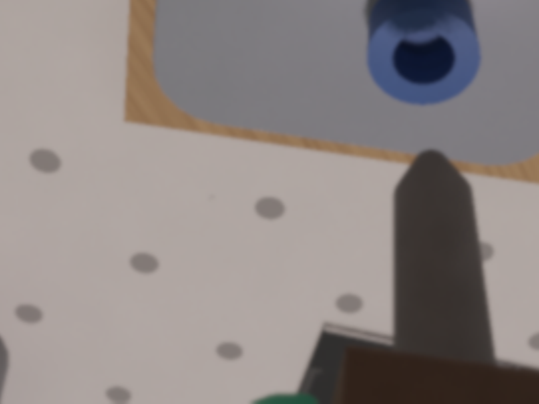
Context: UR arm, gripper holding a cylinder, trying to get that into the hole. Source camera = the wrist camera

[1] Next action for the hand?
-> It's lined up and straight, so guide it straight in.
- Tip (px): [430, 162]
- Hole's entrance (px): [423, 58]
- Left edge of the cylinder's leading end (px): [413, 163]
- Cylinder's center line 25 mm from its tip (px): [445, 375]
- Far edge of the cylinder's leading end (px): [431, 175]
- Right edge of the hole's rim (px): [455, 56]
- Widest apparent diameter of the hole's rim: 63 px
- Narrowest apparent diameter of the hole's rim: 53 px
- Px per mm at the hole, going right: 6.9
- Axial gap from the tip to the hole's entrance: 21 mm
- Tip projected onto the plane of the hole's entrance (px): [423, 58]
